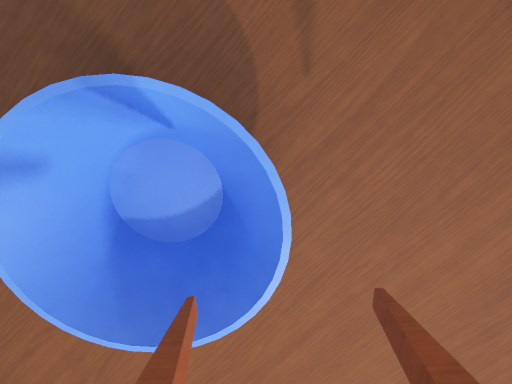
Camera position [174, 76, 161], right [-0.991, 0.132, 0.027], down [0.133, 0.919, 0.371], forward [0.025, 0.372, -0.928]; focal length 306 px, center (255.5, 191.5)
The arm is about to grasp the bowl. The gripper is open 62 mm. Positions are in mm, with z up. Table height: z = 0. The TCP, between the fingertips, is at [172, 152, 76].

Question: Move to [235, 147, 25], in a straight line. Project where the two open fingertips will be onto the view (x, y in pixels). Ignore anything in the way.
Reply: [85, 240] and [209, 235]

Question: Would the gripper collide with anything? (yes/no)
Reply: yes

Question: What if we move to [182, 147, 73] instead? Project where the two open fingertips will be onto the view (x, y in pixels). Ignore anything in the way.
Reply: [165, 289] and [341, 281]

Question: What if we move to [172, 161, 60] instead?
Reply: [206, 292] and [358, 286]

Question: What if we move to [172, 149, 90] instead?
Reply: [186, 330] and [391, 321]

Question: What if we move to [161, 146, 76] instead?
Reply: [223, 286] and [405, 278]

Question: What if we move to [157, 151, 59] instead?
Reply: [239, 266] and [394, 260]

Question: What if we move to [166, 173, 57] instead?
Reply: [226, 309] and [370, 302]

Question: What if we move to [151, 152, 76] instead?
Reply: [255, 298] and [433, 290]
